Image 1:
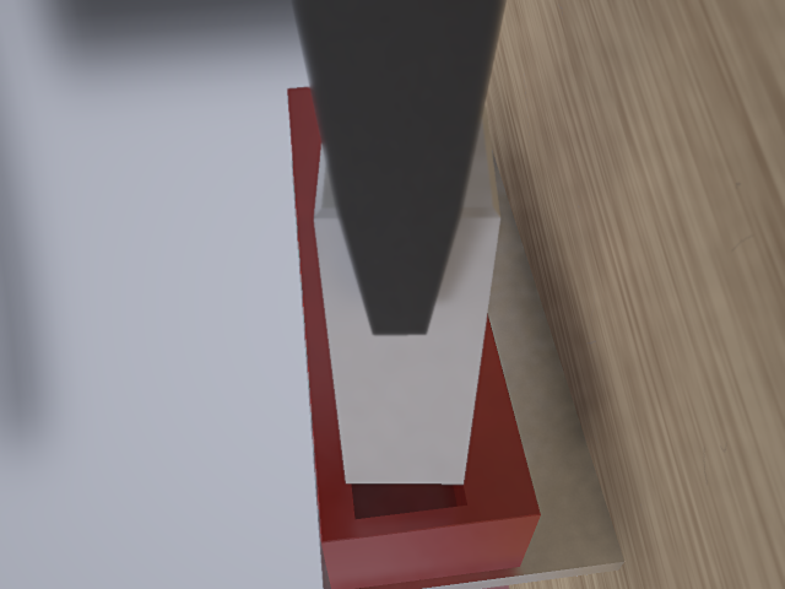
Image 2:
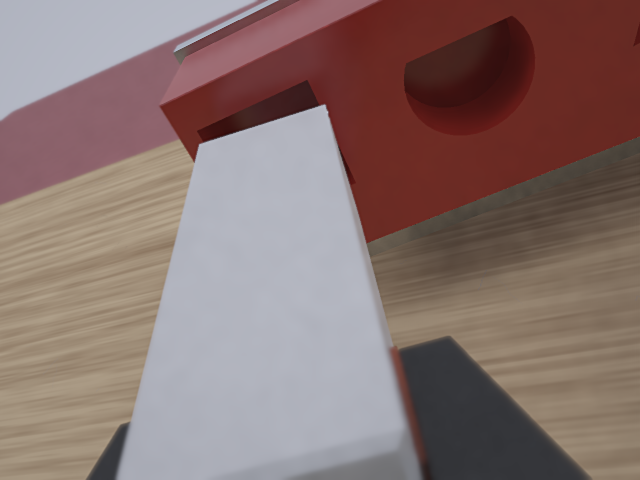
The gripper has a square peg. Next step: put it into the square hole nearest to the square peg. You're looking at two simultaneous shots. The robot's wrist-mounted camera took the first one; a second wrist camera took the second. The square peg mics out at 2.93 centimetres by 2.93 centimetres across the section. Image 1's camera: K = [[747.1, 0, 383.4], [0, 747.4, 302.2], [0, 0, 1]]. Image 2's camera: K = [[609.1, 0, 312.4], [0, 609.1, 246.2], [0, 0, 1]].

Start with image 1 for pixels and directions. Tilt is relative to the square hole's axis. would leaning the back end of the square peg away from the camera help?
no

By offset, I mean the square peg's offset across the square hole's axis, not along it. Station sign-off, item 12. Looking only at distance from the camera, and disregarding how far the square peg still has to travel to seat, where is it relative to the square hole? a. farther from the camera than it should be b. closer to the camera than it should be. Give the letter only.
a

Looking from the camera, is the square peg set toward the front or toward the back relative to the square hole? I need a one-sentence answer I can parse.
It is set toward the back.

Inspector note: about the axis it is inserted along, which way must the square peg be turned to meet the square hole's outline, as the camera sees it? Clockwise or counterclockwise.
counterclockwise

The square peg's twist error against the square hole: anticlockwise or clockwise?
The twist error is clockwise.

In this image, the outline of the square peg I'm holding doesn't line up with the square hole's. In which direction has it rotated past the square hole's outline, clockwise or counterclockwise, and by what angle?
Clockwise, 8°.
